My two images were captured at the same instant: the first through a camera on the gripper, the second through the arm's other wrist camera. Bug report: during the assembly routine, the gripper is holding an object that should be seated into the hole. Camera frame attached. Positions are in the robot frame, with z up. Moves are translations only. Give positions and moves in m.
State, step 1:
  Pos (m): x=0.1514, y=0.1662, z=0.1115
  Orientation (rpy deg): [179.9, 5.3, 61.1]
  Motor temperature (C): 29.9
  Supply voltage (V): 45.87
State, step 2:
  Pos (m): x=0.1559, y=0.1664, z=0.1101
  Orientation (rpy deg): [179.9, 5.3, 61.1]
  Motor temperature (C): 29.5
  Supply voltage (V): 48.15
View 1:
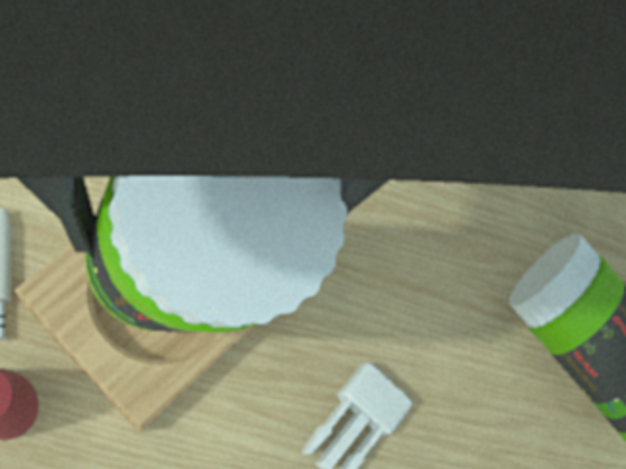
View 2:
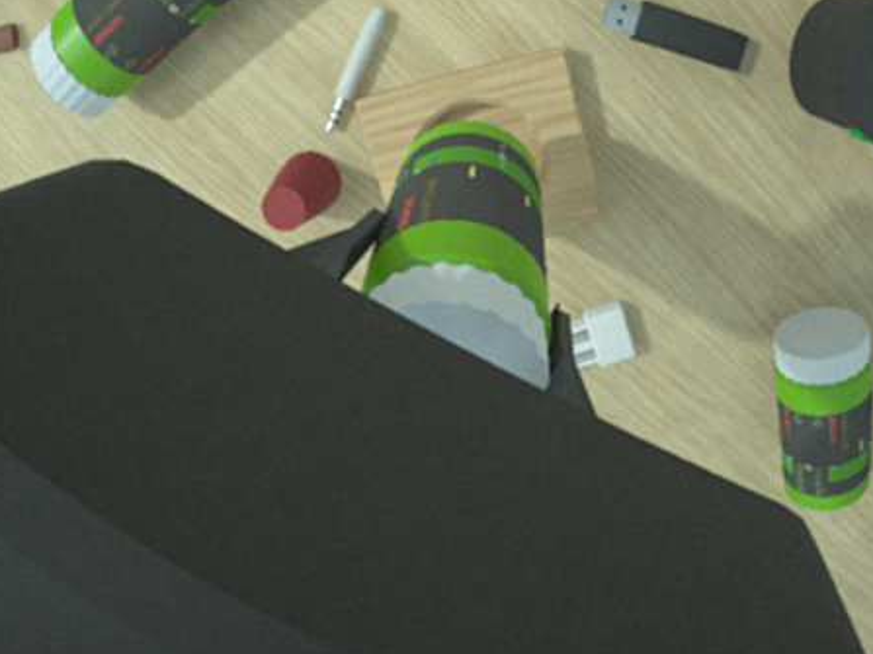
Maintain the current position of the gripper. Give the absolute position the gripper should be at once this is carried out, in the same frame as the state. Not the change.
x=0.1559, y=0.1664, z=0.1101
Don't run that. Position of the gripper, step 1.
x=0.1514, y=0.1662, z=0.1115
